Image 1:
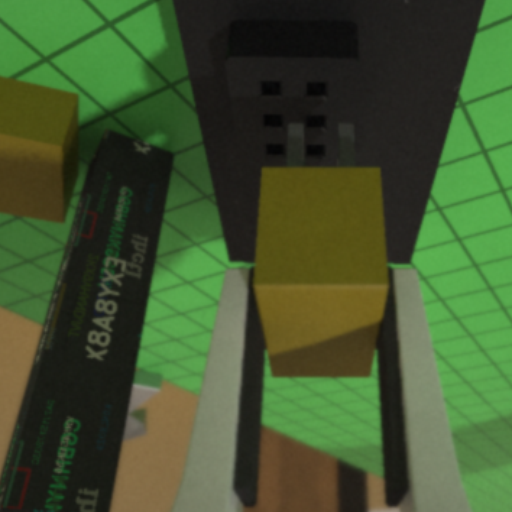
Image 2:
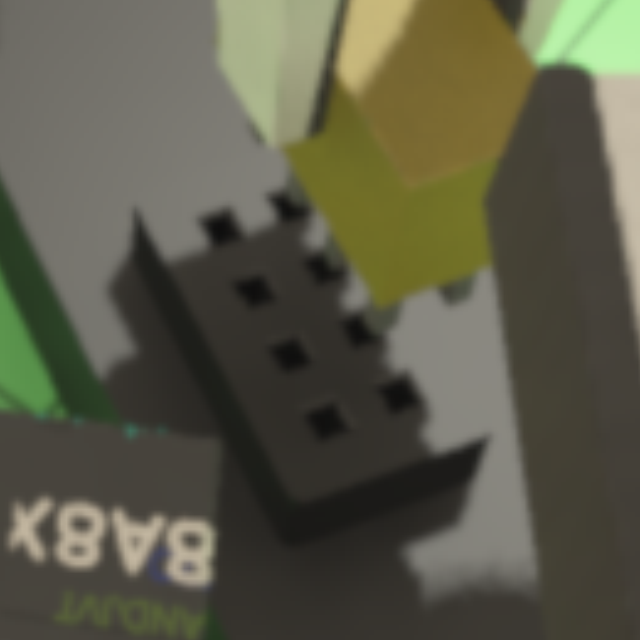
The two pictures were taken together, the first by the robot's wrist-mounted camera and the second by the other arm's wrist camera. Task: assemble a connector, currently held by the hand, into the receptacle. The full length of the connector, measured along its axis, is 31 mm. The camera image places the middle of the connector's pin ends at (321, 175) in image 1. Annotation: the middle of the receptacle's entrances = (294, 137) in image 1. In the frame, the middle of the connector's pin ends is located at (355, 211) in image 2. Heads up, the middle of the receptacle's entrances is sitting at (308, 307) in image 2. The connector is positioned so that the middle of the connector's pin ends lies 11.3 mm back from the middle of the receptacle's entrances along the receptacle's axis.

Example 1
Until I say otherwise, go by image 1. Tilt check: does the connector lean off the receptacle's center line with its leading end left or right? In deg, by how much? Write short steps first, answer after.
Leading end at (321, 175)
30 mm back along its center line: (321, 331)
If it were straight, that would be at (321, 331)
The difference has a component of 0.0 px left
At about 6.65 px/mm, that's 0.0 / 6.65 = 0.0 mm
Its tail end leans asin(0.0 / 30) = 0° that way
Final answer: 0°

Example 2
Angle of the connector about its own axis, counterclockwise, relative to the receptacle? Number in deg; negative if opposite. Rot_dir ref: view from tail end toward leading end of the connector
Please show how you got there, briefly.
Across its leading end, its midline runs from (291, 175) to (350, 175)
Matched to the receptacle, that would run from (291, 175) to (350, 176)
So it's rolled about 1° counterclockwise
Final answer: 1

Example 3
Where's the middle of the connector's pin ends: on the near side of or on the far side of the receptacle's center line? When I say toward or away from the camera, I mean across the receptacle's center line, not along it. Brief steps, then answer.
Image 1: leading end at (321, 175), receptacle at (294, 137)
Image 2: leading end at (355, 211), receptacle at (308, 307)
Let g be the gap along the axis, d the offset away from image 1's camera, and s the offset to the right in image 1
s ≈ 5.0 mm
In image 1 it looks 6.5 mm out along the axis: 0.74 g + 0.68 d - 0.02 s = 6.5
In image 2 it looks 10.3 mm out along the axis: 0.54 g - 0.68 d + 0.5 s = 10.3
Solving: g = 11.3 mm, d = -2.5 mm
Final answer: near side
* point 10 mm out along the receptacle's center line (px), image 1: (293, 178)
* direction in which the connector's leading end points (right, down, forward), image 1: [0.00, -0.83, 0.56]
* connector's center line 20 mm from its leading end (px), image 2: (383, 91)
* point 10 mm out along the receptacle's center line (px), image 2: (319, 253)
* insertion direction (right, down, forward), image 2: [0.01, 0.65, 0.76]
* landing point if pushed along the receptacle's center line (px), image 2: (341, 272)
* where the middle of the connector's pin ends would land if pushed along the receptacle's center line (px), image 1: (321, 129)

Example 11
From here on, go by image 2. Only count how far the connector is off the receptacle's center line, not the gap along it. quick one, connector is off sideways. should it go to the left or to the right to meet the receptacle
to the left

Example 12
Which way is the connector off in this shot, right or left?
It's off to the right.
